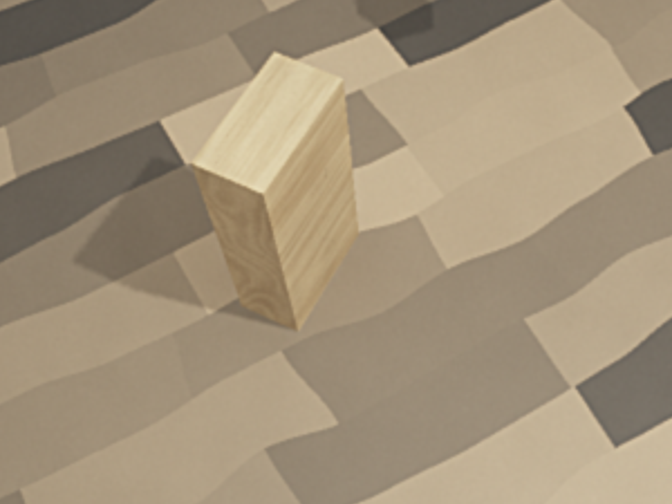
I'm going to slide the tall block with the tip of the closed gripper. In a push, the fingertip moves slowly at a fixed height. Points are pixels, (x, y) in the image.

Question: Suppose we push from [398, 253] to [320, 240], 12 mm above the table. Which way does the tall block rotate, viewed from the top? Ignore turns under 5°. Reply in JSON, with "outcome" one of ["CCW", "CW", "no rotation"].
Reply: {"outcome": "CCW"}
